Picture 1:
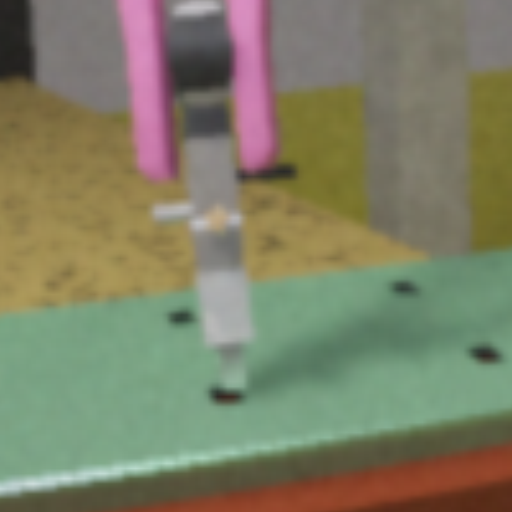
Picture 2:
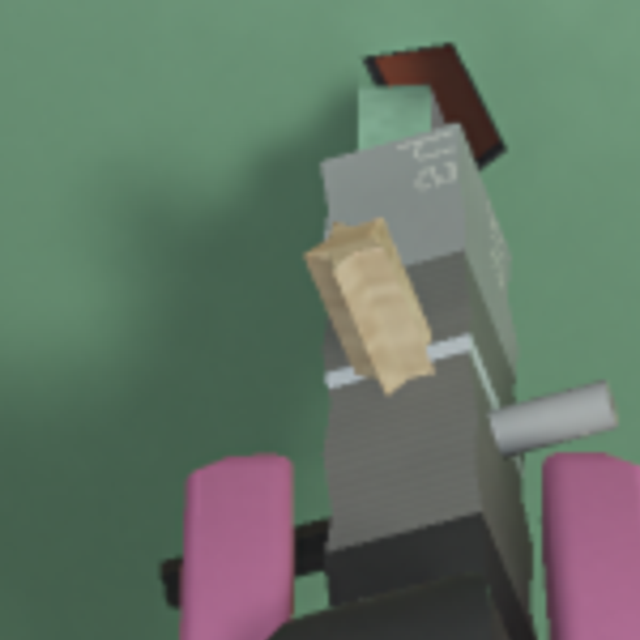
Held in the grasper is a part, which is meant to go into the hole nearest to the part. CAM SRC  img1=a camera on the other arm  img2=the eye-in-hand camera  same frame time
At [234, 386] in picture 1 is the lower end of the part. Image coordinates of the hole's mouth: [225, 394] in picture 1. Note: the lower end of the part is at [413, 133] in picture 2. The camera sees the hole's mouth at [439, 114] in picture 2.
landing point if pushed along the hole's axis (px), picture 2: [415, 126]

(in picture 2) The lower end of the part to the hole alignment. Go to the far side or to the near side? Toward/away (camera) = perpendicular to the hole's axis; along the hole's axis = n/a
near side
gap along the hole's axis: 1 mm

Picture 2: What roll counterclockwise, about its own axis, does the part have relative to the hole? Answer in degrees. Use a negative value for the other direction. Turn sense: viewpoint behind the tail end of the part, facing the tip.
-8

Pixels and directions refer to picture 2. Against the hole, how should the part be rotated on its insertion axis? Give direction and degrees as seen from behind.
Anticlockwise 8°

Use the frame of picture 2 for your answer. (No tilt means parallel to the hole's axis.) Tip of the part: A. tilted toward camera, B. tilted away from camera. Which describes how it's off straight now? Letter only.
A

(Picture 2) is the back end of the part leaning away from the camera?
yes
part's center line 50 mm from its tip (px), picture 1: [198, 39]
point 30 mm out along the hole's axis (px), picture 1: [209, 189]

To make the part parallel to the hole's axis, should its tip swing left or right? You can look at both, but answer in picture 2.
right

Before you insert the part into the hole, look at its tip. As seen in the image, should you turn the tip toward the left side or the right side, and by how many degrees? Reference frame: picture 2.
The right side, 9 degrees
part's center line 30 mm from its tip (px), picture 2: [430, 520]
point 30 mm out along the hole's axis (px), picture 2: [385, 353]
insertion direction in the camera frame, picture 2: [0.12, -0.35, 0.93]

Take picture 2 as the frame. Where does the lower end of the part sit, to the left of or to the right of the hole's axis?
left
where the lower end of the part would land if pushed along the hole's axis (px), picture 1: [234, 392]
